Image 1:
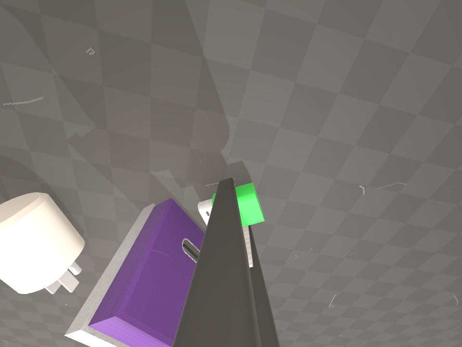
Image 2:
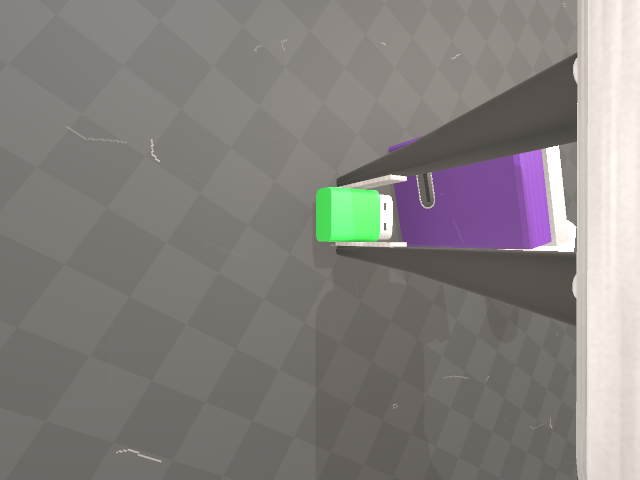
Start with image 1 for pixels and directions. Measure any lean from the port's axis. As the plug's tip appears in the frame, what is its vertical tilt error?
Tip tilted up
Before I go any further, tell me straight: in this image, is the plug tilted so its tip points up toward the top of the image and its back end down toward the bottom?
Yes
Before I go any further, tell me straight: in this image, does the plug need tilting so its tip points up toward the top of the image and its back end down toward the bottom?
No
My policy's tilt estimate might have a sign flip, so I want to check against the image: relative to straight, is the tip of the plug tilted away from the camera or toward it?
The tip is tilted toward the camera.
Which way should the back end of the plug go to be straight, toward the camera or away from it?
Toward the camera, by 8°.
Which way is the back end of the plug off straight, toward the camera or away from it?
Away from the camera, by 8°.
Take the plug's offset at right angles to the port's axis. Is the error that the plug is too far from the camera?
Yes
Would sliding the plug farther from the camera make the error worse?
Yes
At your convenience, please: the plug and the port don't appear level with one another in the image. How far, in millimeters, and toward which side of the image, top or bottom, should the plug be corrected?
Toward the bottom, 15.9 mm
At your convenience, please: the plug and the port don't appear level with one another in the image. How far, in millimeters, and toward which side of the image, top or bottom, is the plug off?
Toward the top, 15.9 mm
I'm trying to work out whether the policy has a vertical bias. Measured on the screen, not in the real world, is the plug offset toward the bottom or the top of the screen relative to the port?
Top
